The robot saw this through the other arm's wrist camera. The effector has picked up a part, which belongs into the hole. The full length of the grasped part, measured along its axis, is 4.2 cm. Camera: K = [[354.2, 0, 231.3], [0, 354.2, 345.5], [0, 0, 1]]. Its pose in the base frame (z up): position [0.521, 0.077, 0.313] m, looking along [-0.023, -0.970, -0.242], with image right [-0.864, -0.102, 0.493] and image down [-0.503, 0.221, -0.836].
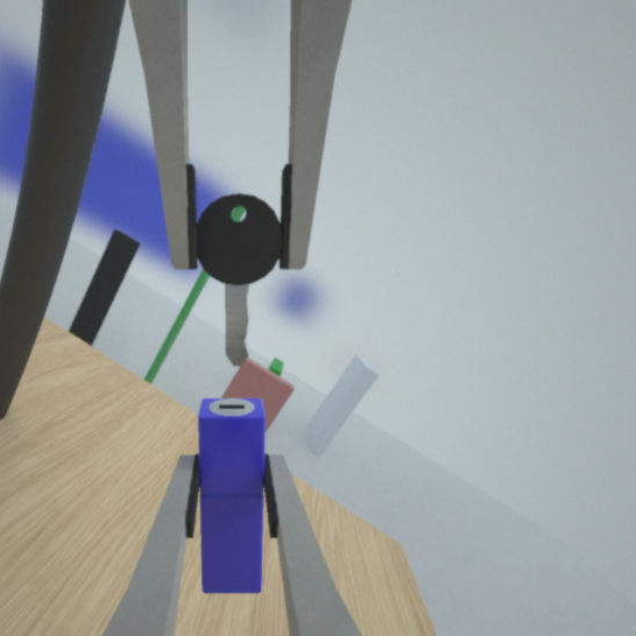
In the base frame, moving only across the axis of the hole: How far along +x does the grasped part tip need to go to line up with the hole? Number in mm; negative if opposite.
1.4

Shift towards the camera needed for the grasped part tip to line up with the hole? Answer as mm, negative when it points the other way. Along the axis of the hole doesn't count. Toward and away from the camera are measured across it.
0.0

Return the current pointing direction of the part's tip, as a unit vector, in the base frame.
[-0.50, 0.00, -0.87]

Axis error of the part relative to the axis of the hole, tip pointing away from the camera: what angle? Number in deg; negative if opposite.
0

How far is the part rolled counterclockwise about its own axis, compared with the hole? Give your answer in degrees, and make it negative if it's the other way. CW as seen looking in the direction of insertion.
-9

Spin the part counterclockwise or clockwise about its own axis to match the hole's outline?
counterclockwise

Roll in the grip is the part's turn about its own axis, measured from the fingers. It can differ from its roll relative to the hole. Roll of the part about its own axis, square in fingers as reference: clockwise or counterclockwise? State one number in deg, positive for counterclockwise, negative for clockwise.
-9
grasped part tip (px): (238, 364)
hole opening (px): (231, 406)
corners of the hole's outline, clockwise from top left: (219, 404), (244, 404), (244, 409), (218, 409)
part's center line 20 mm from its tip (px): (238, 289)
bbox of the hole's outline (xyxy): [218, 404, 244, 409]
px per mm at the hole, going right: 3.6
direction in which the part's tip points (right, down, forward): [0.00, 0.98, 0.22]
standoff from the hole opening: 12.0 mm
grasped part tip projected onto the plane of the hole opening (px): (237, 406)
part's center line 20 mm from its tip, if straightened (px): (238, 289)
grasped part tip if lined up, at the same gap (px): (231, 364)
